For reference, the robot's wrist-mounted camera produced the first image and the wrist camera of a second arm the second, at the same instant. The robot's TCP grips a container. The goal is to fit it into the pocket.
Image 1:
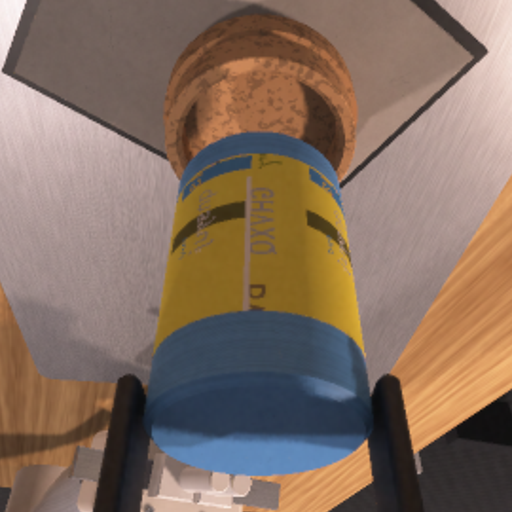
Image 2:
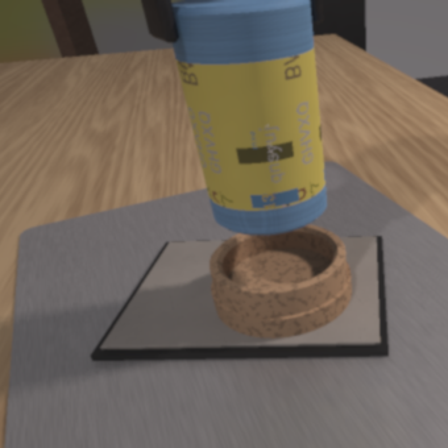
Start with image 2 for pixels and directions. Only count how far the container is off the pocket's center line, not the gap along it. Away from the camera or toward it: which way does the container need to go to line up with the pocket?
away

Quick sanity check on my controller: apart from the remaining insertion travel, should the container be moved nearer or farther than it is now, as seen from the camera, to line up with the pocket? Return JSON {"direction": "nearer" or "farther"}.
{"direction": "farther"}

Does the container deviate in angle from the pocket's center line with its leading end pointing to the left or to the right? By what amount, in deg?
right, 0.2 degrees
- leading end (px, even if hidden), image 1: (259, 196)
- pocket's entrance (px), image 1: (260, 149)
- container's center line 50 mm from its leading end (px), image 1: (258, 321)
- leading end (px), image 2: (271, 210)
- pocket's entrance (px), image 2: (278, 253)
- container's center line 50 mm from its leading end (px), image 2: (252, 94)
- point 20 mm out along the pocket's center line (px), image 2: (272, 216)
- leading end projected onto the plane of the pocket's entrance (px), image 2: (278, 254)
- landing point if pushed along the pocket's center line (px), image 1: (259, 151)
